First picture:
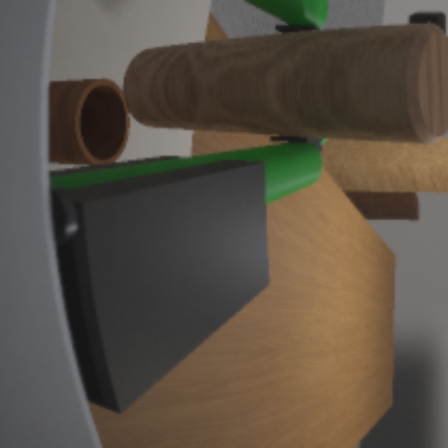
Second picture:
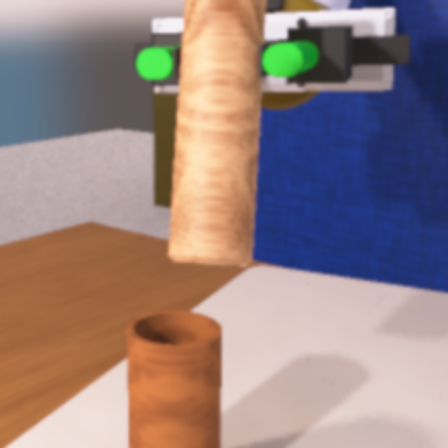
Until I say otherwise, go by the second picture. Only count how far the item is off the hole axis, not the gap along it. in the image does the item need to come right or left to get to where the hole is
left
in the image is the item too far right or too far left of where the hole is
too far right
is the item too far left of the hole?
no
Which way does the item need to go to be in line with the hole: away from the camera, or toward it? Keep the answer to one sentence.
It needs to go away from the camera.
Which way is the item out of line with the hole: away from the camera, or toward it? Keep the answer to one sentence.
It is out of line toward the camera.
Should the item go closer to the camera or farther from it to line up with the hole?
Farther
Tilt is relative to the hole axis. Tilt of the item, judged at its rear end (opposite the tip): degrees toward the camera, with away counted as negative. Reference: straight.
-19.0°
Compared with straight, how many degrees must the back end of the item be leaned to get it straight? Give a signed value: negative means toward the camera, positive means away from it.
-19.0°
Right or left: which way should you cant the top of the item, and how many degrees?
Left, 3.3 degrees
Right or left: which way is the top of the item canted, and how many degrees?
Right, 3.3 degrees
